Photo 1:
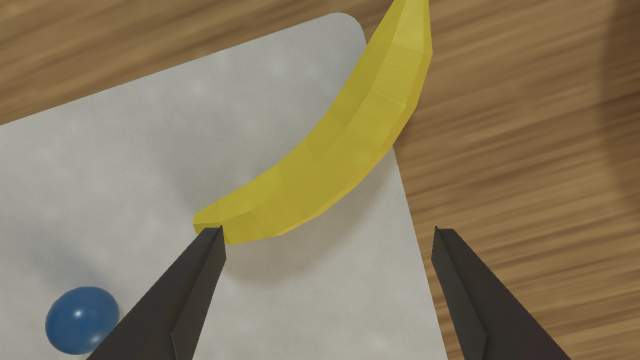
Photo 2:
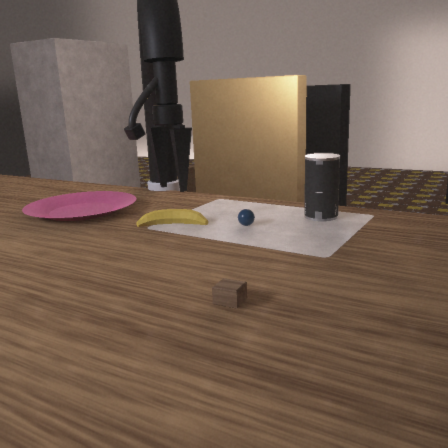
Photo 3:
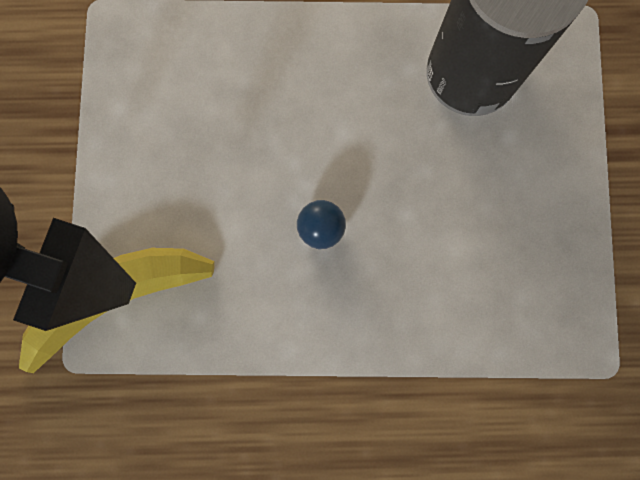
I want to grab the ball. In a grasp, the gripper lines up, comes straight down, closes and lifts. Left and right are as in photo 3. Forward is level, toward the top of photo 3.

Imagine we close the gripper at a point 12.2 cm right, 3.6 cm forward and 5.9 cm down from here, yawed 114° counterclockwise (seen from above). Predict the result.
It slips out as the fingers close.
